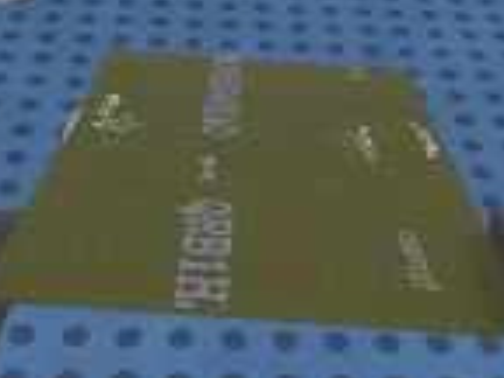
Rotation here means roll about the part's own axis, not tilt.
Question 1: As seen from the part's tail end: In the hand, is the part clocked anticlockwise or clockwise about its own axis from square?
clockwise
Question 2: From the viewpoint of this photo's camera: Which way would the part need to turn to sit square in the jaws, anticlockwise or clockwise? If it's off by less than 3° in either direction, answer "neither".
anticlockwise
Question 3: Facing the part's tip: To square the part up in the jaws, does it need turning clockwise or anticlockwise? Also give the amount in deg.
clockwise, 4°
